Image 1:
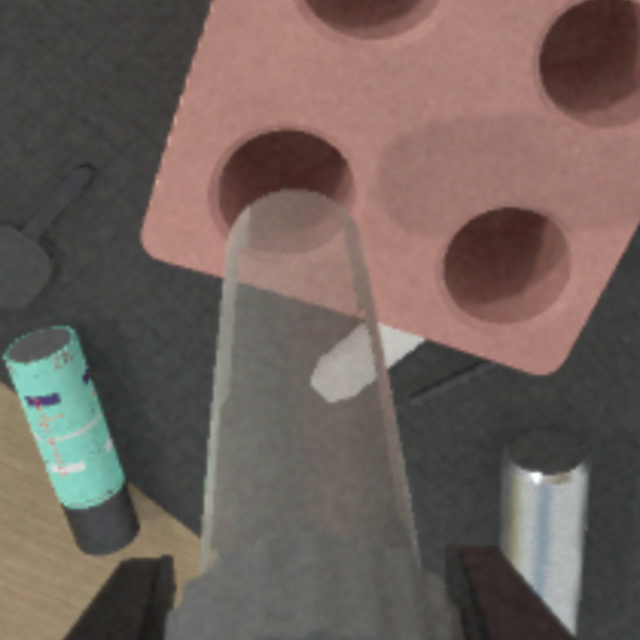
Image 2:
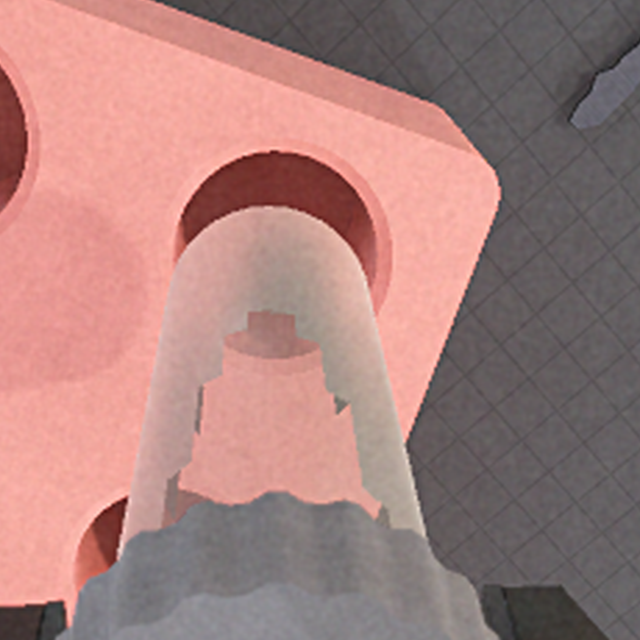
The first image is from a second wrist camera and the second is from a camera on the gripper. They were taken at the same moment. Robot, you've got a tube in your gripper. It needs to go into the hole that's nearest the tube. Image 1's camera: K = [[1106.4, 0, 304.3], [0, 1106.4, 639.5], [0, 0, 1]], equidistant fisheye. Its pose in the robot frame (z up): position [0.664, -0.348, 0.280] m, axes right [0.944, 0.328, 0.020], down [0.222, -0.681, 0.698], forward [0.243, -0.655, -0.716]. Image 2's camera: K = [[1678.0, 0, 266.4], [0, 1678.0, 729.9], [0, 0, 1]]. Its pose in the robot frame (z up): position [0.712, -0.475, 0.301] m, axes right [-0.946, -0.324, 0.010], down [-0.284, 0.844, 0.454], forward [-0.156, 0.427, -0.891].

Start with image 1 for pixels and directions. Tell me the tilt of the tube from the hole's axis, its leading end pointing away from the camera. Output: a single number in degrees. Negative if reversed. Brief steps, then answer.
Leading end at (295, 251)
50 mm back along its center line: (301, 379)
If it were straight, that would be at (299, 386)
The difference has a component of 7.5 px nearer to the camera
At about 5.66 px/mm, that's 7.5 / 5.66 = 1.3 mm
Its back end leans asin(1.3 / 50) = 1° that way, so its leading end points further from the camera
So: 1
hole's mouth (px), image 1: (286, 197)
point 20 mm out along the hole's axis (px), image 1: (287, 233)
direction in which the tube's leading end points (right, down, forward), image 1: [-0.03, -0.68, 0.73]
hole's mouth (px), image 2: (275, 260)
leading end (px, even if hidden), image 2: (268, 309)
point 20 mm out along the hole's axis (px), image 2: (277, 291)
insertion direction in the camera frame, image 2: [-0.01, -0.45, 0.89]
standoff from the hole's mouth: 29.1 mm
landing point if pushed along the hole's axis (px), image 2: (266, 261)
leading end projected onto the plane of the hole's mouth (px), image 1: (293, 196)
